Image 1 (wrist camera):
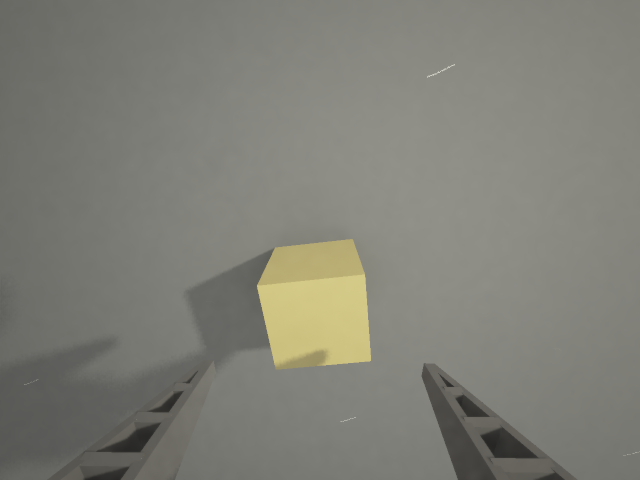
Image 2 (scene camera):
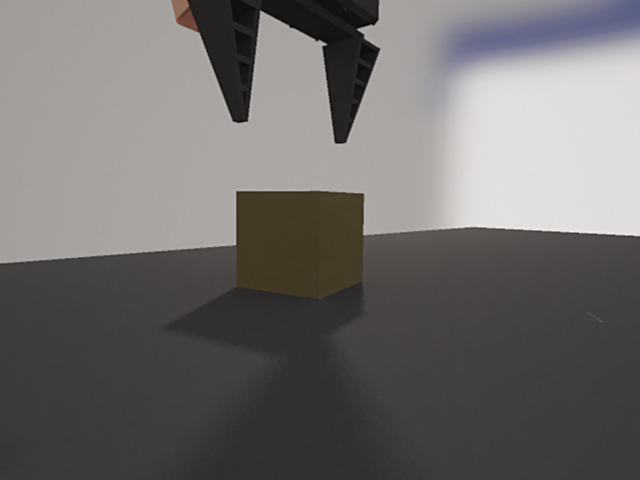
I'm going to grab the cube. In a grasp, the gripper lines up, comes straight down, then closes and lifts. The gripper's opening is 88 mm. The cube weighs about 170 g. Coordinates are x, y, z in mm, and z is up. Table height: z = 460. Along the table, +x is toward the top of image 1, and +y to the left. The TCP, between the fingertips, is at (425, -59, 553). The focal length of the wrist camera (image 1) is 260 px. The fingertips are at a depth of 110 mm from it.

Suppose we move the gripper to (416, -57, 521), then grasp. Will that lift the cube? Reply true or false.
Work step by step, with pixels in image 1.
Open fingertips: (235, 334) and (395, 336)
Their height above the table: 61 mm
Way in: clear.
Between the pads: nothing. They close 4 mm short of it.
Answer: false

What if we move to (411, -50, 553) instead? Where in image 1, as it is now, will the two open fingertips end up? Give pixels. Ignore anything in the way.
(199, 391) and (398, 394)

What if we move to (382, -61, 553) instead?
(230, 436) and (415, 439)

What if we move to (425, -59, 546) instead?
(220, 355) and (417, 358)

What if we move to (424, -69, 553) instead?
(238, 368) and (445, 371)
